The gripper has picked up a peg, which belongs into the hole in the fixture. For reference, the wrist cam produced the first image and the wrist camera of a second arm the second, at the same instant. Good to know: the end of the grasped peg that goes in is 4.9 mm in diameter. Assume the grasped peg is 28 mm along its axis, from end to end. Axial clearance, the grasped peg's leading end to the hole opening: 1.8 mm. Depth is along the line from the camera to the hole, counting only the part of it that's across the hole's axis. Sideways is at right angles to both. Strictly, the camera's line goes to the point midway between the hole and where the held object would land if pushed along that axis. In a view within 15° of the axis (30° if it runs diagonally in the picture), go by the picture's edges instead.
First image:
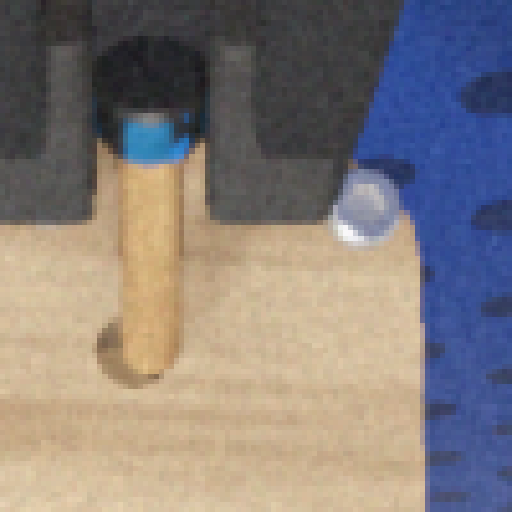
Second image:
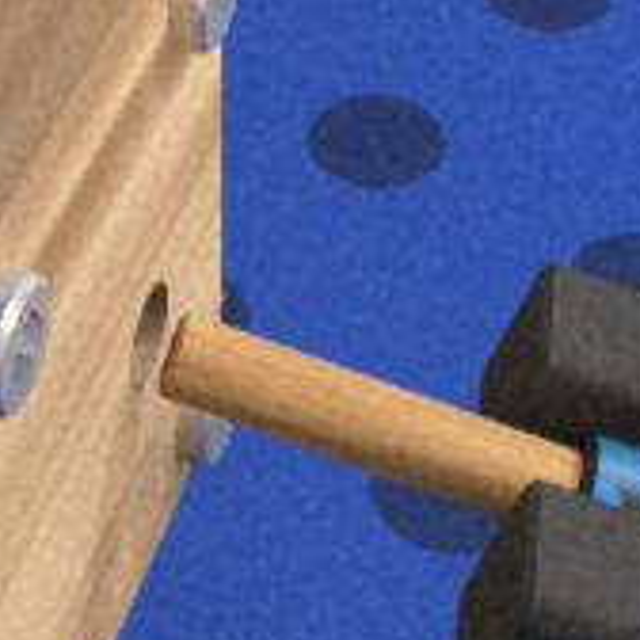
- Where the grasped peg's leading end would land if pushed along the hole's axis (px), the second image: (140, 344)
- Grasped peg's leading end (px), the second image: (170, 352)
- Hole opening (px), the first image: (132, 351)
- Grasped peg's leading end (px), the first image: (151, 351)
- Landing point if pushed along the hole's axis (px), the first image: (147, 358)
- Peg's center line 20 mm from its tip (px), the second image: (501, 471)
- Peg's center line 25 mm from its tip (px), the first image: (150, 113)
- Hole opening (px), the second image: (149, 335)
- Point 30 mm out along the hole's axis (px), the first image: (207, 186)

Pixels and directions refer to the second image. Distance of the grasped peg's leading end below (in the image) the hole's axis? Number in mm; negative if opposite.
0.6

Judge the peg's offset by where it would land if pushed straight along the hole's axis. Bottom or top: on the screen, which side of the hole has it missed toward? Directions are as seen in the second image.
bottom

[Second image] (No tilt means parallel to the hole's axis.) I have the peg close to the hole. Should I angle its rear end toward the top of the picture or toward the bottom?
Top

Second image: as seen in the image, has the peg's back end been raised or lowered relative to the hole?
it's been lowered.

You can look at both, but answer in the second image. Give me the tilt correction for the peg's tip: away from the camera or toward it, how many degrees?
Away from the camera, 20°
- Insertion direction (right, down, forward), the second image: [-0.94, -0.18, 0.30]
